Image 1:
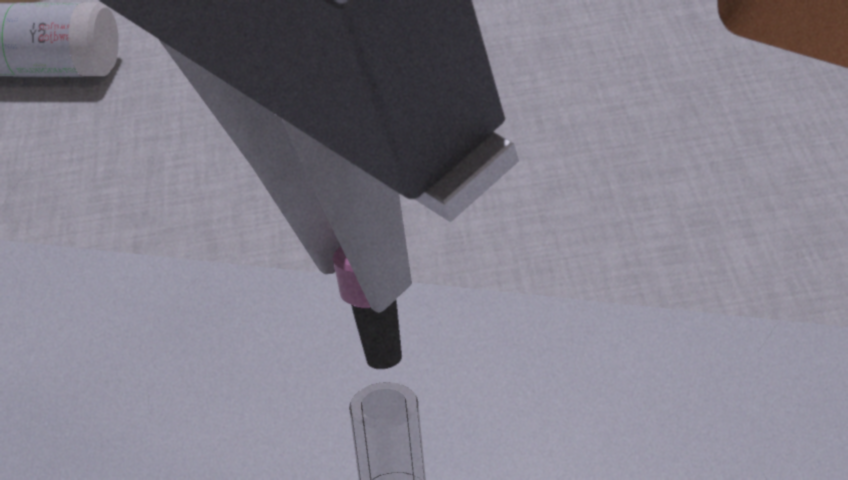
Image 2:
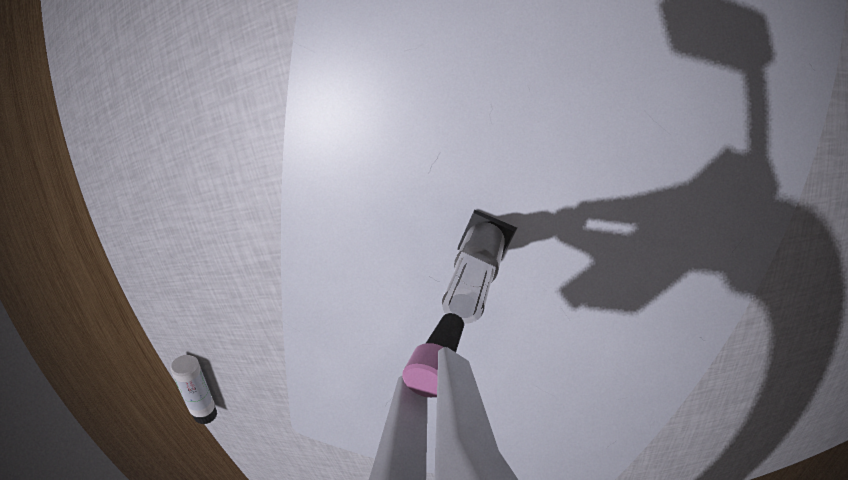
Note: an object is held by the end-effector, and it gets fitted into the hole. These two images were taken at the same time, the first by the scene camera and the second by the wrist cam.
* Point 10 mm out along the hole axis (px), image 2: (457, 319)
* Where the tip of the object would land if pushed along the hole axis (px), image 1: (389, 400)
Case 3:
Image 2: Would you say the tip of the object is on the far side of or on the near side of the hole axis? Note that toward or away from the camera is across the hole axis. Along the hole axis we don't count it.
Near side
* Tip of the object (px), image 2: (452, 322)
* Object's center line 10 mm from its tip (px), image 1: (378, 326)
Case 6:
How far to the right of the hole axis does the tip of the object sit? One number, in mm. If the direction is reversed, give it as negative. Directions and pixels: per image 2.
-1
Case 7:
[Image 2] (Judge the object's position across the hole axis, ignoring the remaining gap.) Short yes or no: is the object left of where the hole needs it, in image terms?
Yes
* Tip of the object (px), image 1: (384, 358)
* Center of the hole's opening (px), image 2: (462, 306)
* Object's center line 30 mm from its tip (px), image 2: (426, 377)
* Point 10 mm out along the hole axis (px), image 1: (380, 375)
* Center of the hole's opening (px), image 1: (383, 404)
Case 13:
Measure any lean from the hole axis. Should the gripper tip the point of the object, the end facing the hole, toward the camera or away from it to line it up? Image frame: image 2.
Away from it
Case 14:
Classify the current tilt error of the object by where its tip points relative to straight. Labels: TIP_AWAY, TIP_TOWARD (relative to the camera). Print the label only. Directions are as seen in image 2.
TIP_TOWARD
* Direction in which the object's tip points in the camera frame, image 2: [0.34, -0.44, 0.83]
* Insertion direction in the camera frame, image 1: [0.07, 0.81, 0.58]
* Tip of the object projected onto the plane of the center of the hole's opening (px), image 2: (459, 303)
